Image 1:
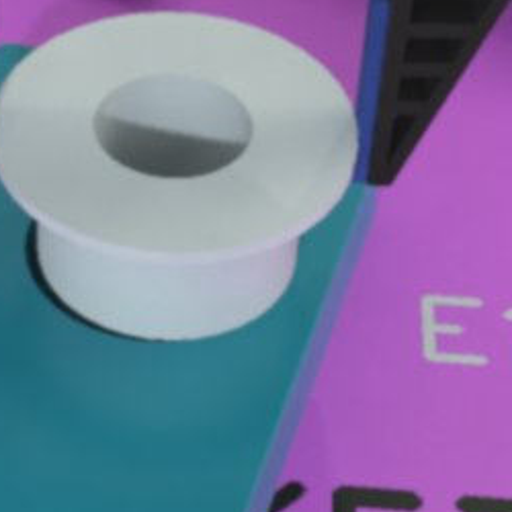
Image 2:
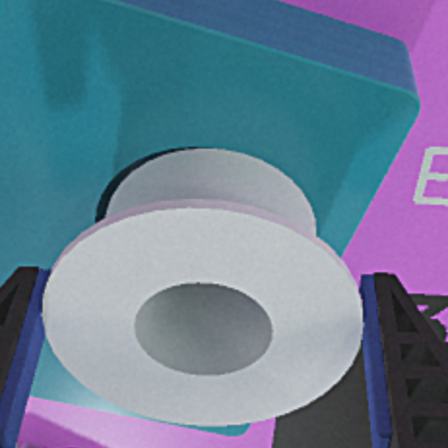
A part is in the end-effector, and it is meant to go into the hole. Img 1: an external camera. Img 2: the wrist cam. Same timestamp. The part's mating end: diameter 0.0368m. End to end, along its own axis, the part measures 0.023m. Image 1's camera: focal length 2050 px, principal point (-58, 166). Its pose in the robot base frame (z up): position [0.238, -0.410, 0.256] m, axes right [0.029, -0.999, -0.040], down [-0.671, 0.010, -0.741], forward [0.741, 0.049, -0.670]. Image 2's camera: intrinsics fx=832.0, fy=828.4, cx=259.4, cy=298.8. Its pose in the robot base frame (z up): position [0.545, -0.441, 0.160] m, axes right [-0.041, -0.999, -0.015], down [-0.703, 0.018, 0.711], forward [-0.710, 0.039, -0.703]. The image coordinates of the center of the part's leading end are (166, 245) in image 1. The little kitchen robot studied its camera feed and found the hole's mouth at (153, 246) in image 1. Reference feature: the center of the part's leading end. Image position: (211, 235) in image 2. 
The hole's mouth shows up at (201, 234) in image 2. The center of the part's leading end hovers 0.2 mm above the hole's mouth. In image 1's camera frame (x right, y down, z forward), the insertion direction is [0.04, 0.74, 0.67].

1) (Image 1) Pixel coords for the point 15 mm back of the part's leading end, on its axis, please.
(170, 168)
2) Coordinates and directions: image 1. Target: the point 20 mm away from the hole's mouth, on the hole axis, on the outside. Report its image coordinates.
(158, 142)
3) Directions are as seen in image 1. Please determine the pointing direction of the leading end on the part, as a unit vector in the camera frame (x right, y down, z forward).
[0.04, 0.74, 0.67]
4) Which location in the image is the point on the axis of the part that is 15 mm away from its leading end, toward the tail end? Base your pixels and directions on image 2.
(206, 295)
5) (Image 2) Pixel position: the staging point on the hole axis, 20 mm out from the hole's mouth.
(193, 316)
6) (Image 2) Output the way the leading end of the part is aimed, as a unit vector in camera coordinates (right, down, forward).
[0.01, -0.71, 0.70]
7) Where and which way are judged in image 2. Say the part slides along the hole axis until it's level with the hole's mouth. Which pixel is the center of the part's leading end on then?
(211, 234)
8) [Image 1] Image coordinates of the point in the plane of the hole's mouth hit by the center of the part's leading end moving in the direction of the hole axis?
(166, 247)
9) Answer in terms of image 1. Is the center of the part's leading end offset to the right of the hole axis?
Yes
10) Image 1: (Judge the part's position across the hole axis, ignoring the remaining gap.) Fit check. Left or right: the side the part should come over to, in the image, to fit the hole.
Left
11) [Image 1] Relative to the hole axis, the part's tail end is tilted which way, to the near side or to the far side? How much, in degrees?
0°
